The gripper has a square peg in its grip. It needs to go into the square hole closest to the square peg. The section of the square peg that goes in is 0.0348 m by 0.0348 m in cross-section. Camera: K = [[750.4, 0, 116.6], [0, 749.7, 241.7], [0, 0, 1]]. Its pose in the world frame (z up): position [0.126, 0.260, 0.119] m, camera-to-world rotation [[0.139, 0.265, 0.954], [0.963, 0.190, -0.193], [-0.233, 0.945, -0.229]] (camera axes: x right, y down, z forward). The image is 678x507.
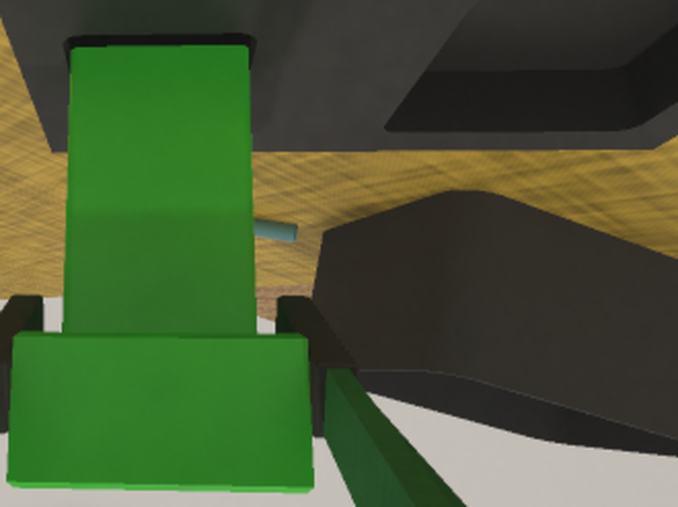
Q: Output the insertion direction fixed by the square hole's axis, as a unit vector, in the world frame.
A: [-0.02, -0.22, -0.98]
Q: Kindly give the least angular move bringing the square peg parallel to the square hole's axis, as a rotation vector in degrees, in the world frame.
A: [0, 0, 0]
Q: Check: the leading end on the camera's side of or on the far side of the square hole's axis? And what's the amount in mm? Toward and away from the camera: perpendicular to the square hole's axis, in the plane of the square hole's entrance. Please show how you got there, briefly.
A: Leading end at (159, 86), square hole at (159, 79)
Gap along the axis ≈ 1.5 mm
Pushed straight in, it lands at (159, 79)
Its miss has a component of 0.0 px towards the camera
Scale that way ≈ 2.11 px/mm
Offset = 0.0 / 2.11 = 0.0 mm
Answer: 0.0 mm
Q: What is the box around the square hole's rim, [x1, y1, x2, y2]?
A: [66, 35, 253, 114]
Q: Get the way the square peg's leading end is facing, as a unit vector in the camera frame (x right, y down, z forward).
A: [0.01, -0.97, 0.25]
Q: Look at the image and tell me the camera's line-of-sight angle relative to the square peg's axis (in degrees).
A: 64
